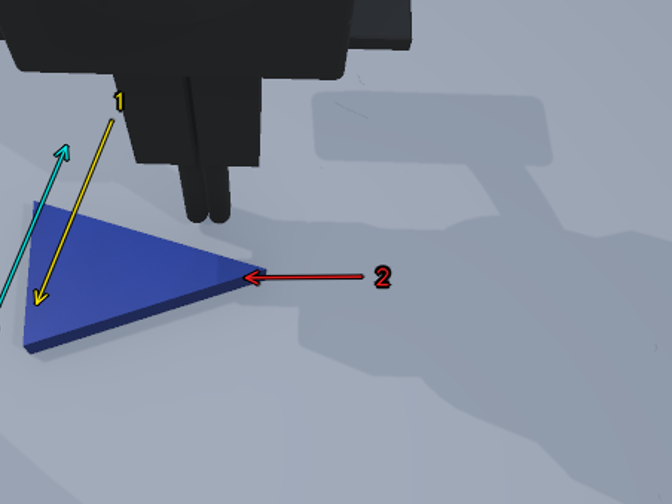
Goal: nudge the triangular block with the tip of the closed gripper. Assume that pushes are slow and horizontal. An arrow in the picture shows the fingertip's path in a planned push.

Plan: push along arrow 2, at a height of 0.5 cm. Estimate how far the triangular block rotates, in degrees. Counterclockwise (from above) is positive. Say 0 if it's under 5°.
0
